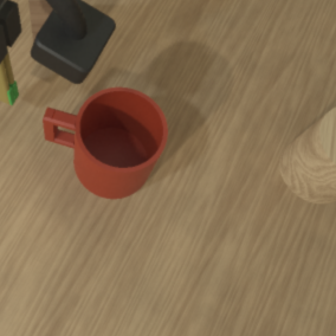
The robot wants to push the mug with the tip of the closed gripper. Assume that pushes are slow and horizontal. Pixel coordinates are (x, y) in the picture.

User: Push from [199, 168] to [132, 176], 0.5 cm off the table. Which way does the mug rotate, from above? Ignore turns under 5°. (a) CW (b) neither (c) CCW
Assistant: a
